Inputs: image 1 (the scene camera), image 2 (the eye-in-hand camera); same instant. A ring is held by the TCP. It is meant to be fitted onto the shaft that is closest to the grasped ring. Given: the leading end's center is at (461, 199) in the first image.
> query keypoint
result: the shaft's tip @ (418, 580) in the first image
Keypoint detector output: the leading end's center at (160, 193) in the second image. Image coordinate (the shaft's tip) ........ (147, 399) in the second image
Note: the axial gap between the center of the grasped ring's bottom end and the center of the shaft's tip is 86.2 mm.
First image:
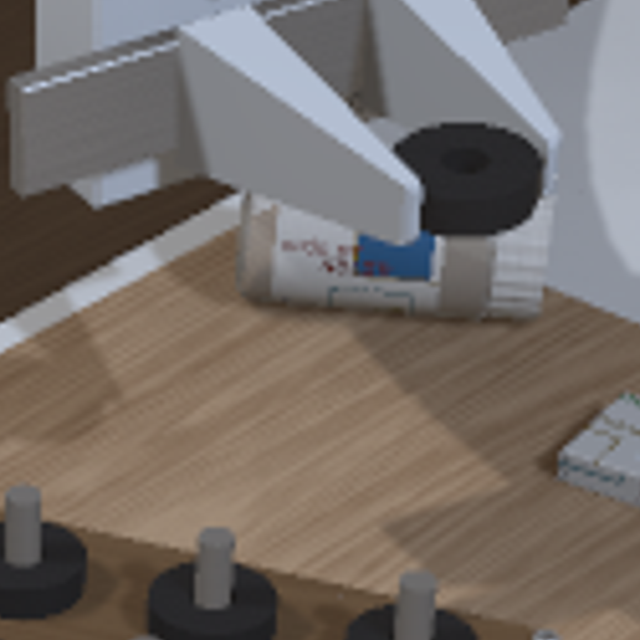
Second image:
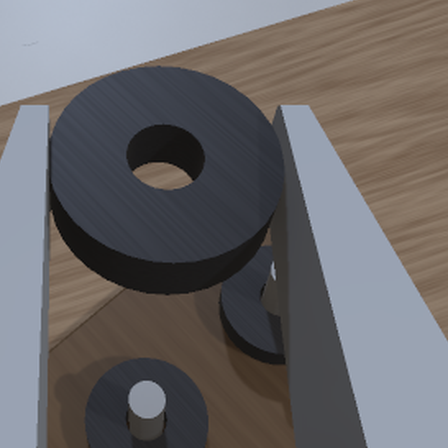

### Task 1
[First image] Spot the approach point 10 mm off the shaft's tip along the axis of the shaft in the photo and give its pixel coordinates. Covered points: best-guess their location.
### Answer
(423, 539)
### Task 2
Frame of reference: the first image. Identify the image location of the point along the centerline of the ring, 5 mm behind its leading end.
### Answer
(463, 176)
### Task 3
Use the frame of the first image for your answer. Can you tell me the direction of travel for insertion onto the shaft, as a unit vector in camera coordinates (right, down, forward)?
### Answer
[0.04, 0.78, 0.63]
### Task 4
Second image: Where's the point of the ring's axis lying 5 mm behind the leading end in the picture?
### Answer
(163, 171)
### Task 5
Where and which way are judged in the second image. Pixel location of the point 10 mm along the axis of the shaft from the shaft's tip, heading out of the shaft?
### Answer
(147, 384)
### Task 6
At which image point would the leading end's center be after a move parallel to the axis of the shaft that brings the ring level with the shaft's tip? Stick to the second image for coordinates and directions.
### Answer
(150, 395)
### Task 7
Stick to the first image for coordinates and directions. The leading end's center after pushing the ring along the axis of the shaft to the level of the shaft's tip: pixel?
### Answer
(417, 583)
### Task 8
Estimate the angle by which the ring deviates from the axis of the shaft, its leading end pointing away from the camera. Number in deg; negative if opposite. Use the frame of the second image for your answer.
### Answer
-3
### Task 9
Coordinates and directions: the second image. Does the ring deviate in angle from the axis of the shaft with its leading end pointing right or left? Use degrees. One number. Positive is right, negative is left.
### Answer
-3
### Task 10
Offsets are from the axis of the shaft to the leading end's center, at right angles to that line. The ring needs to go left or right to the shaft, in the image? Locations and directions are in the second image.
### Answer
Left
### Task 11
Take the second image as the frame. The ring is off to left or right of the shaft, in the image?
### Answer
Right
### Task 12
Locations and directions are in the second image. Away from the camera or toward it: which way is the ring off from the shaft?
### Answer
away
